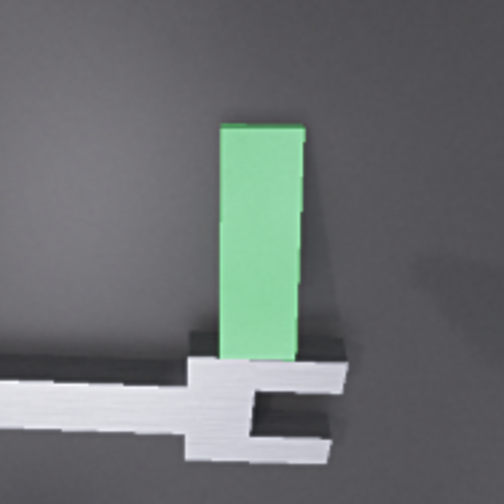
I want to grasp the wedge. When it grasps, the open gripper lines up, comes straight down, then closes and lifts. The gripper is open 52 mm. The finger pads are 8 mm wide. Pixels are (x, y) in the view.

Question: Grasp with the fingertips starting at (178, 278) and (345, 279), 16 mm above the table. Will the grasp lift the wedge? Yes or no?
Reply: Yes
